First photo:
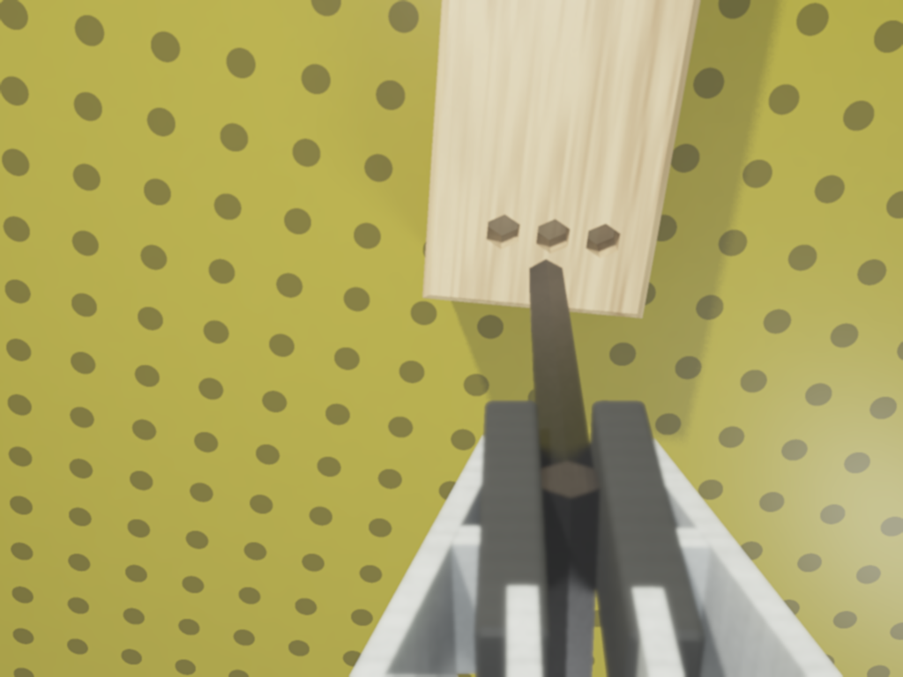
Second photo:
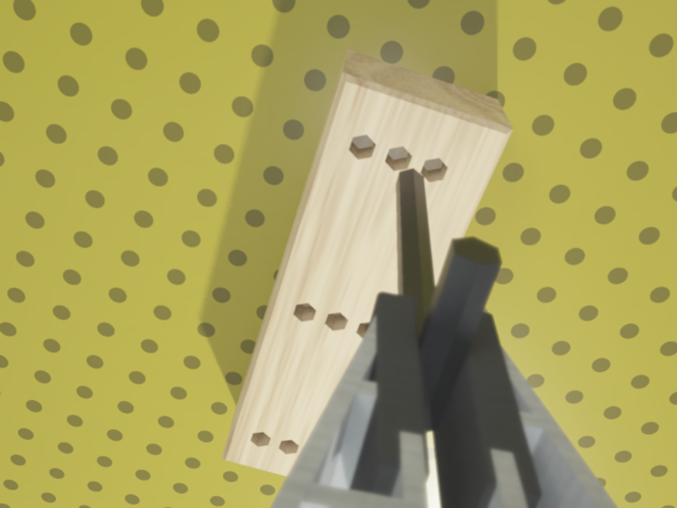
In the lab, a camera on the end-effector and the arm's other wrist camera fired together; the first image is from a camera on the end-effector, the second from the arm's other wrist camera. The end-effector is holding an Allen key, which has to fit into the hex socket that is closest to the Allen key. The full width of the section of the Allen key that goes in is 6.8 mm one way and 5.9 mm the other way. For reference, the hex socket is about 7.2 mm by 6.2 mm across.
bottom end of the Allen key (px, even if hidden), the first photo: (545, 276)
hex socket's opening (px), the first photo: (553, 236)
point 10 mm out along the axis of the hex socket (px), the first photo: (555, 254)
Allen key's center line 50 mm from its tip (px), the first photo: (558, 409)
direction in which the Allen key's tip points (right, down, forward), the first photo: [0.06, -0.39, 0.92]
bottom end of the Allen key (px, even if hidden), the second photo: (409, 180)
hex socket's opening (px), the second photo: (398, 158)
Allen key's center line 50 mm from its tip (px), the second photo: (417, 308)
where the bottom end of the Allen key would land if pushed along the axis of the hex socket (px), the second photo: (407, 154)
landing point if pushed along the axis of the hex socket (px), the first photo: (542, 244)
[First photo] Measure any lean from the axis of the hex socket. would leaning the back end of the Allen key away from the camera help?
yes
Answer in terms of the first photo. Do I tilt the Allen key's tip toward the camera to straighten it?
Yes.
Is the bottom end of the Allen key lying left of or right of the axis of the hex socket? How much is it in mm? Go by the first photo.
left, 2.2 mm
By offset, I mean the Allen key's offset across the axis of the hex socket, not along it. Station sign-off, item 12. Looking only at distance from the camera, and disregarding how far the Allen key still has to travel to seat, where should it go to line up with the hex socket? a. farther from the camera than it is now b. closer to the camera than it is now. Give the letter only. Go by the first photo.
b
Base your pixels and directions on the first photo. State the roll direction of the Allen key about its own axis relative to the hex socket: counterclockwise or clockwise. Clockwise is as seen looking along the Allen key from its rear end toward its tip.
counterclockwise
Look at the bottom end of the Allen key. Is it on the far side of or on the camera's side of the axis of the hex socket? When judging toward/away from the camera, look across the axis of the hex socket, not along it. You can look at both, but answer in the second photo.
camera's side
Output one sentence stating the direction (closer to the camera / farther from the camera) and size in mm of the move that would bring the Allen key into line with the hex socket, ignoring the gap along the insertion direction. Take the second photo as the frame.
Move it 1.0 mm farther from the camera.
